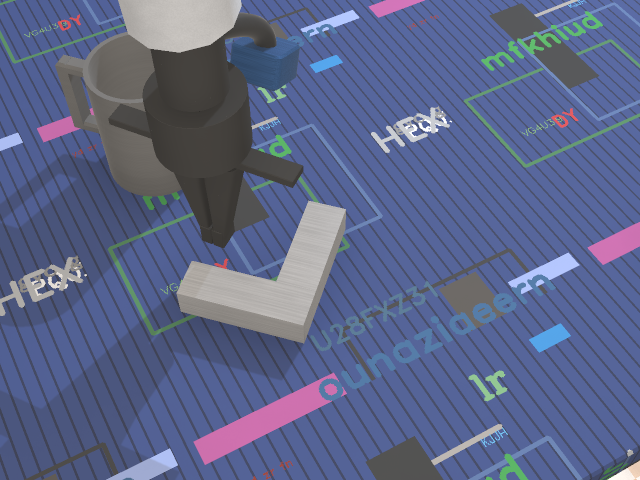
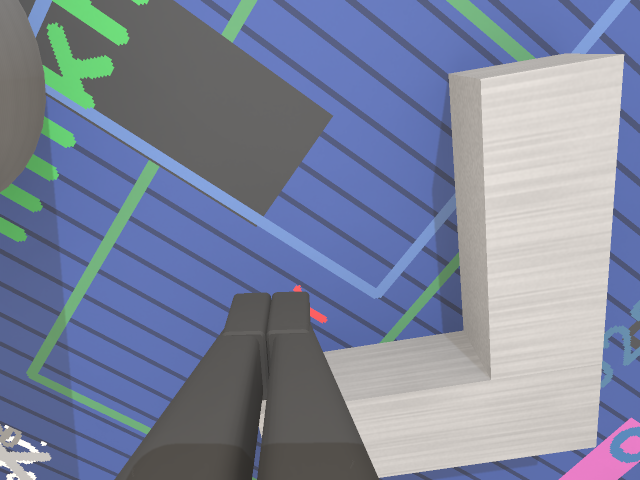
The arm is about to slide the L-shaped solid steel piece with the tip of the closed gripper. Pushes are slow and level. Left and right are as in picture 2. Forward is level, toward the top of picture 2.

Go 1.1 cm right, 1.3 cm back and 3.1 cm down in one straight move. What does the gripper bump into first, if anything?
The table
